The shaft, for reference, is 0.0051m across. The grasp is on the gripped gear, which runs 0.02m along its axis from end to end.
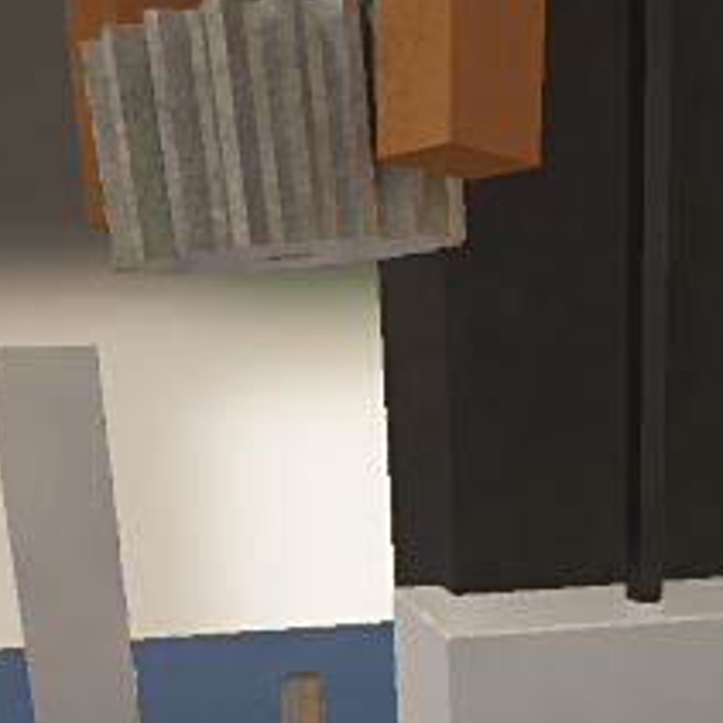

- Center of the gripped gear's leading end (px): (291, 256)
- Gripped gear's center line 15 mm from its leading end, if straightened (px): (280, 104)

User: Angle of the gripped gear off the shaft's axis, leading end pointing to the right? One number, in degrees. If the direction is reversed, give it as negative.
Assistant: +3

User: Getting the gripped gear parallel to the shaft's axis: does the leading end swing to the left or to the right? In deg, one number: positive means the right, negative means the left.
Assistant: -3
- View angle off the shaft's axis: 78°

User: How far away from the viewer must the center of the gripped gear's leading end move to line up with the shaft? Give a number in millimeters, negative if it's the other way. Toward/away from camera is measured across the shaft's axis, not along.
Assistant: -3

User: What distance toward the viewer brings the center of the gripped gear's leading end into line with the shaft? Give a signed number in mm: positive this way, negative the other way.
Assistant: +3

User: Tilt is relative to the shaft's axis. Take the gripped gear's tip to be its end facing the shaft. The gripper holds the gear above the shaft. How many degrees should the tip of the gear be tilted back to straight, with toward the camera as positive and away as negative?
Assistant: +3°

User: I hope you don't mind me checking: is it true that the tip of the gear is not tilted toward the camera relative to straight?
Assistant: Yes
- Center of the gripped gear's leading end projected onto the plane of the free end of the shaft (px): (319, 669)
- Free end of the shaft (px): (299, 675)
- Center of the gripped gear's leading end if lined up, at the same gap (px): (268, 254)

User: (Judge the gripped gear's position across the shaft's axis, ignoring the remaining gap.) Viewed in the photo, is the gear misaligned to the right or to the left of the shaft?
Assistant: Right
